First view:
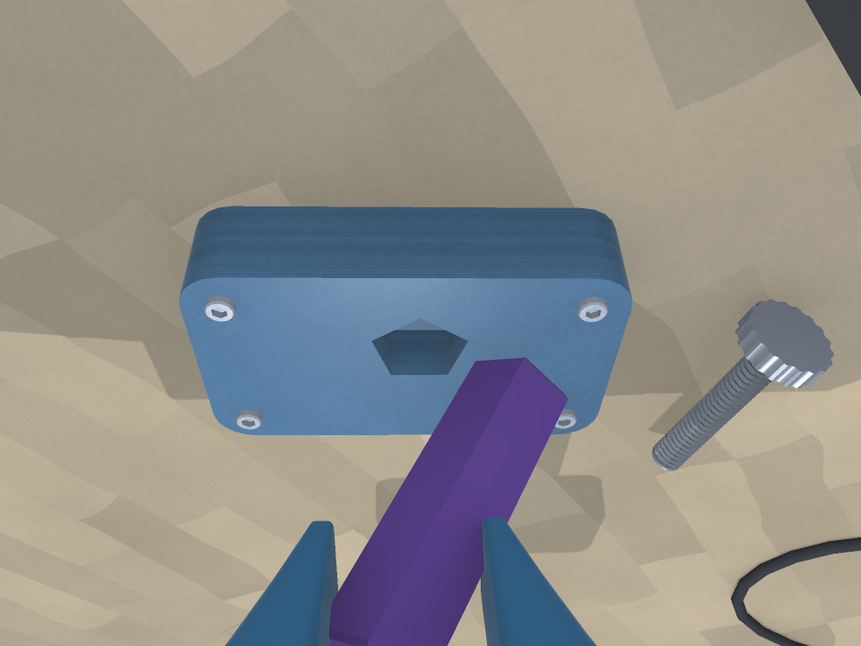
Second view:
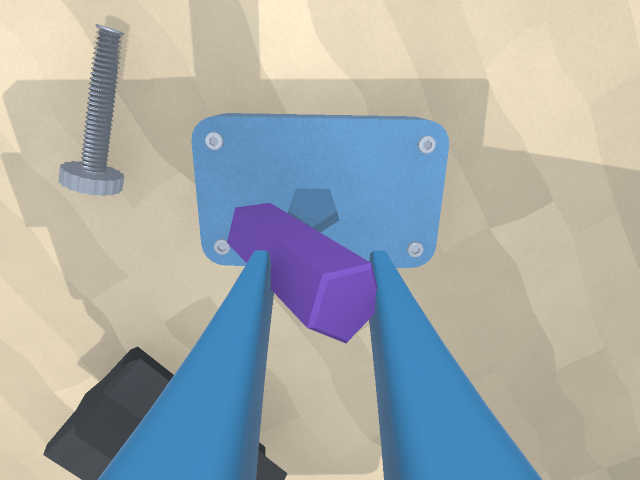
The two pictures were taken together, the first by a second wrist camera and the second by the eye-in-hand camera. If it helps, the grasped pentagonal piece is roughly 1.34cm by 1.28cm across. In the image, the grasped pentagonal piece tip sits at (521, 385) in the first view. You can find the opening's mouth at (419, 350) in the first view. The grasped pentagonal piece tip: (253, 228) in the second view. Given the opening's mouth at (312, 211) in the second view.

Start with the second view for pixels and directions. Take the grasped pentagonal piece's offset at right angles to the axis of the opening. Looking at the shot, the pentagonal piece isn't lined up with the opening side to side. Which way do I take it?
Right

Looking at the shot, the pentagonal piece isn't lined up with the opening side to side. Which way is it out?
Left

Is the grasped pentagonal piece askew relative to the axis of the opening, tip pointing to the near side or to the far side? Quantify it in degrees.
9° to the far side

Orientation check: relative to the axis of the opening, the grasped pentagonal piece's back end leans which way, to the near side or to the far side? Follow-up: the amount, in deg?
9° to the near side

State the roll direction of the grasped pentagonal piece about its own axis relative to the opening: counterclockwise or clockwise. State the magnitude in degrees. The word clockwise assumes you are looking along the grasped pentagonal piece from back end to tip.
1° counterclockwise

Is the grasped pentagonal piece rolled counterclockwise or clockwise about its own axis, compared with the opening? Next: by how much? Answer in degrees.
1° counterclockwise

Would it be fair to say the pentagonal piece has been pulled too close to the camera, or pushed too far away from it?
pushed

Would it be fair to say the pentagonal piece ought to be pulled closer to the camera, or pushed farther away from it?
pulled

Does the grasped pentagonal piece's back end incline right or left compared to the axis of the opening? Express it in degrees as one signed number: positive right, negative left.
+27

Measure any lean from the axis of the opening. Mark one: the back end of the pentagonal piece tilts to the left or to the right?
right
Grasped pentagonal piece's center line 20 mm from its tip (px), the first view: (457, 505)
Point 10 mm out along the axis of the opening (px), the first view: (420, 409)
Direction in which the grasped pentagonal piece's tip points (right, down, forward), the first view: [0.46, -0.69, 0.57]
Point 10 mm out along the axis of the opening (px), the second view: (312, 224)
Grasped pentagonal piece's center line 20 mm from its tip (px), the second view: (288, 256)
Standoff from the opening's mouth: 8 mm
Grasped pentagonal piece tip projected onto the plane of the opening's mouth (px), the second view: (257, 218)
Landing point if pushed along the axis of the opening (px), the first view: (517, 341)
